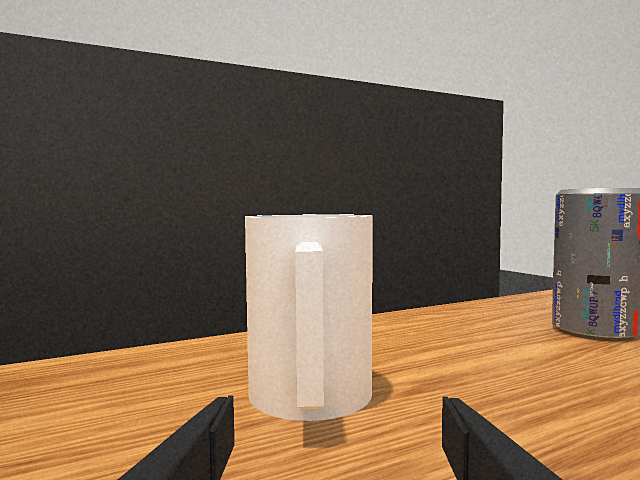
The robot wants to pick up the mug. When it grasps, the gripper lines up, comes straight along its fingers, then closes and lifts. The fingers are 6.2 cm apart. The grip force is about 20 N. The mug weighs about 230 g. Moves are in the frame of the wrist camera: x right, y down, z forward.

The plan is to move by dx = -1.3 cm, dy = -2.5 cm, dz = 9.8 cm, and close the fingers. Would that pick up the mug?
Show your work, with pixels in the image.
Open fingertips: [244, 295] and [365, 295]
Their height above the table: 6.4 cm
Way in: clear.
The fingers overlap it by 3.3 cm from their tips.
Width at the pads: 2.5 cm
Once gripped, the pads press on it head-on.
Weight: about 230 g
Center of mass: [309, 318]
The pads can hold that.
Answer: Yes

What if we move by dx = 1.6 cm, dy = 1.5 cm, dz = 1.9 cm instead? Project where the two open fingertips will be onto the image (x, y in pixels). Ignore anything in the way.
[291, 440] and [473, 442]

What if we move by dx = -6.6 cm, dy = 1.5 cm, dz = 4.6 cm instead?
[91, 410] and [244, 411]

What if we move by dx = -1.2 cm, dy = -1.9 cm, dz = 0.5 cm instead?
[198, 353] and [398, 353]

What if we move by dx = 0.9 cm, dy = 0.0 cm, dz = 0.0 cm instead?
[262, 420] and [470, 421]

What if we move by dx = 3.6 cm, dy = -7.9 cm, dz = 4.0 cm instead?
[347, 177] and [508, 175]

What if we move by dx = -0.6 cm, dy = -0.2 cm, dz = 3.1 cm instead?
[234, 382] and [403, 383]

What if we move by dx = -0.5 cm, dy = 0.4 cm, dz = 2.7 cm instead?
[235, 401] and [408, 402]
